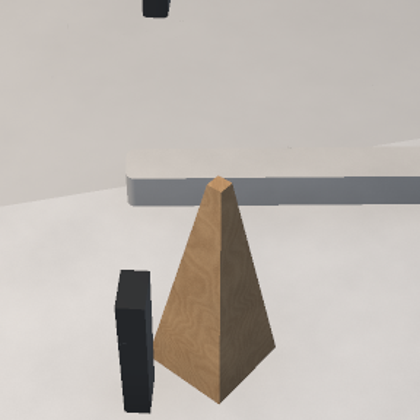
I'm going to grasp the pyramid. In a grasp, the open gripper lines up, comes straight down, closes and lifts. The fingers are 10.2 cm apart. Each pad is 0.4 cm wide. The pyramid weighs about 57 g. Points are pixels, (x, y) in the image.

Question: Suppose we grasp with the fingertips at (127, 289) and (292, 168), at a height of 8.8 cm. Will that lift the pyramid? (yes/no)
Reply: yes
